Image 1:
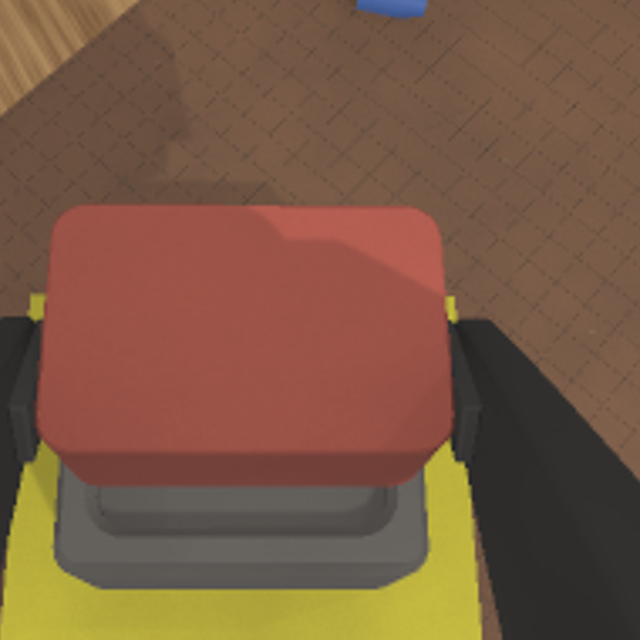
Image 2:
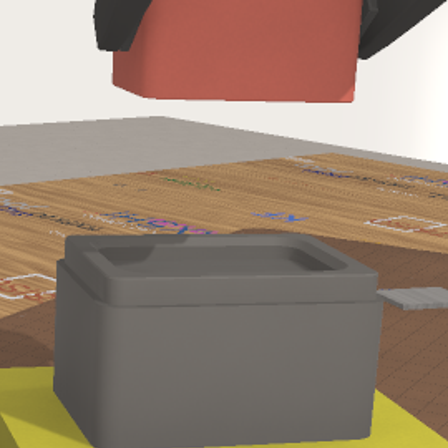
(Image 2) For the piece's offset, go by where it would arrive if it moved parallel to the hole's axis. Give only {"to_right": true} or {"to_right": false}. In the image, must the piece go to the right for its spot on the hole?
{"to_right": false}

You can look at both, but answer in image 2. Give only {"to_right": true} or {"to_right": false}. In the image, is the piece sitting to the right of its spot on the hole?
{"to_right": true}

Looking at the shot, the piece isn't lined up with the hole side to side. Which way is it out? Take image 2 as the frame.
Right
